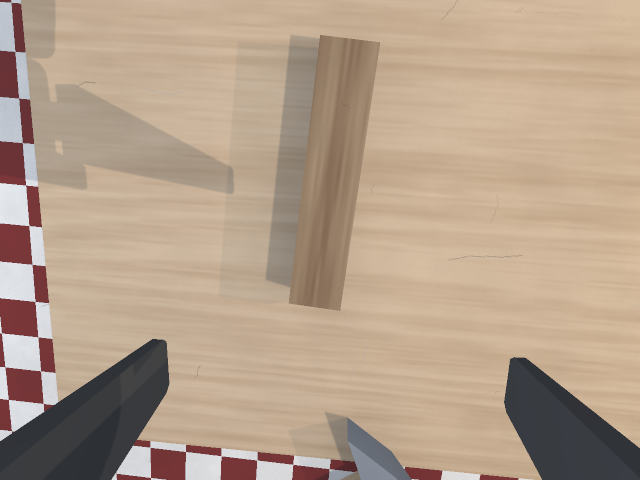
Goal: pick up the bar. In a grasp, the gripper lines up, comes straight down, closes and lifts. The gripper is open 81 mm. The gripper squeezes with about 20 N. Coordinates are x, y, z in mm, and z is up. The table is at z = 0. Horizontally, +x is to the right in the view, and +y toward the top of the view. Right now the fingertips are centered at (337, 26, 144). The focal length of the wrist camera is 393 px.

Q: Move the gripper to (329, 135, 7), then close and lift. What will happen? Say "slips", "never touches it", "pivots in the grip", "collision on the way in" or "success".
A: success

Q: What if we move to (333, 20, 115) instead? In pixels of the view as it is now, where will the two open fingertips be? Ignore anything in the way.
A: (199, 331) and (455, 343)

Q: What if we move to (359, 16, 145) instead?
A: (257, 403) and (599, 423)
